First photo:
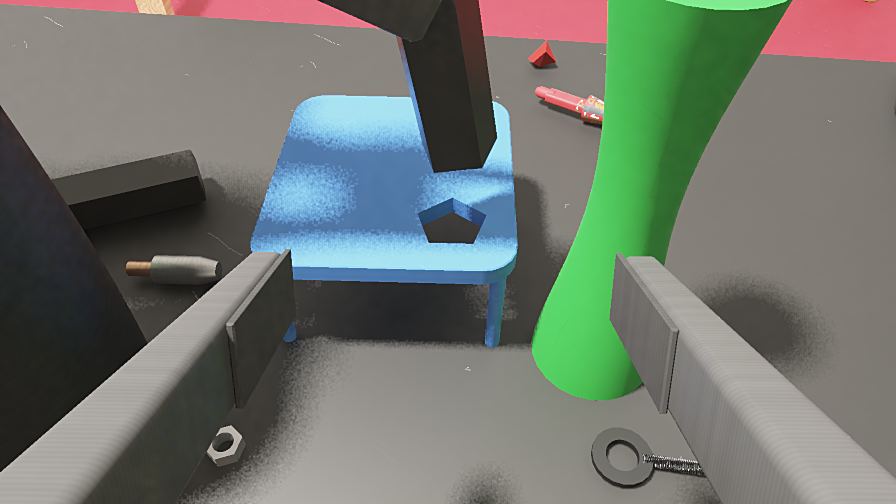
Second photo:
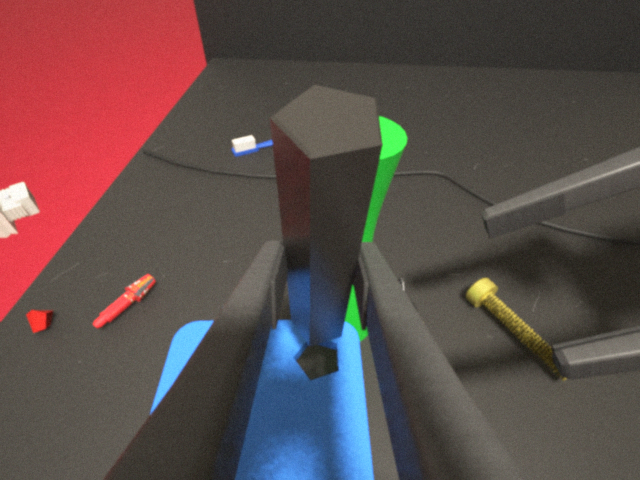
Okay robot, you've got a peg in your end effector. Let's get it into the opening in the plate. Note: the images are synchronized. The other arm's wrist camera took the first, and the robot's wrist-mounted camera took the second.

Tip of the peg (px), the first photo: x=459, y=151
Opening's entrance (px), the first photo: x=451, y=221
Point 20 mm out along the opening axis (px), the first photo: x=452, y=172
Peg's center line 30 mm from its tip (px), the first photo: x=441, y=55
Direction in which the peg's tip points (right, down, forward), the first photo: [0.16, 0.68, 0.72]
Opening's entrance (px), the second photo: x=318, y=357
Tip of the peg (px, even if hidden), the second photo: x=318, y=321
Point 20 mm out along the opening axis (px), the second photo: x=318, y=335
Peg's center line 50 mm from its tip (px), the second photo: x=322, y=257
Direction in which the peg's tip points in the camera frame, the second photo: [-0.02, 0.57, 0.82]
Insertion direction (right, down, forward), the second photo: [-0.01, 0.70, 0.71]
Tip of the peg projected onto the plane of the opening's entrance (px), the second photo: x=318, y=353
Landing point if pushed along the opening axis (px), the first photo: x=457, y=222
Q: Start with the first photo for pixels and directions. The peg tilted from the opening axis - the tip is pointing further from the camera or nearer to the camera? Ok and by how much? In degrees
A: Further, 1°
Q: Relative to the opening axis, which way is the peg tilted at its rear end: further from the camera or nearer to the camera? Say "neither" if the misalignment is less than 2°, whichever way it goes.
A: neither
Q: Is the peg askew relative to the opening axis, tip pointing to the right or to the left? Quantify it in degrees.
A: Right, 10°
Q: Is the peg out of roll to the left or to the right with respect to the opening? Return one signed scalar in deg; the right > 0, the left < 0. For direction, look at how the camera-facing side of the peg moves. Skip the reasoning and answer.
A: -2
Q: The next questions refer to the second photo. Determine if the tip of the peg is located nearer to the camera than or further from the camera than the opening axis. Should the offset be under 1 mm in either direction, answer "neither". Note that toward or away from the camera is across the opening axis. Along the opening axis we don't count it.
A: Further
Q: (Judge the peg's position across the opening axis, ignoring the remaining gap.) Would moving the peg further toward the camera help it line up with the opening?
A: Yes
